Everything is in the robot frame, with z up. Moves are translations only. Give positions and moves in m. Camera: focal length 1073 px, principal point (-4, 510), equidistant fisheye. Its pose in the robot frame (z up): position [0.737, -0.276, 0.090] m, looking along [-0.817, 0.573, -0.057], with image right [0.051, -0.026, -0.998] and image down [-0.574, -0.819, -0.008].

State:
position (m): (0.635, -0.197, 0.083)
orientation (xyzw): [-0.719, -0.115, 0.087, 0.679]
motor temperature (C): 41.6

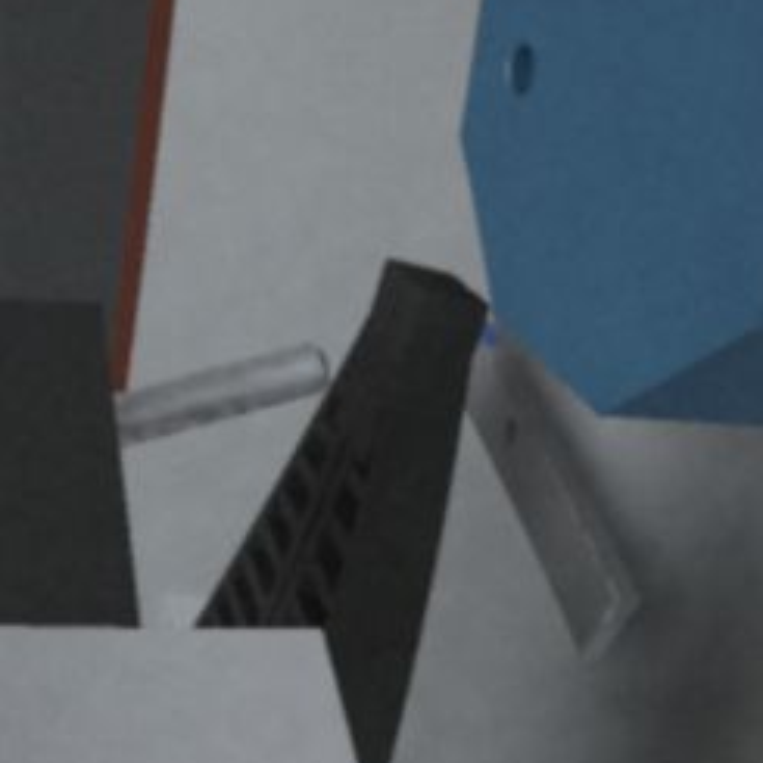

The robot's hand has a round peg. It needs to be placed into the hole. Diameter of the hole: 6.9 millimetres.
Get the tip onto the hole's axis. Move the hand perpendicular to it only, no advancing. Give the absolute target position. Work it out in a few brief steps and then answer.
Now at (0.635, -0.197, 0.083)
Move by (0.025, 0.032, 0.000)
x: 0.635 + 0.025 = 0.660
y: -0.197 + 0.032 = -0.165
z: 0.083 + 0.000 = 0.083
Answer: (0.660, -0.165, 0.083)
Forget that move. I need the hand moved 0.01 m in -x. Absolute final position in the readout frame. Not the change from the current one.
(0.625, -0.197, 0.083)
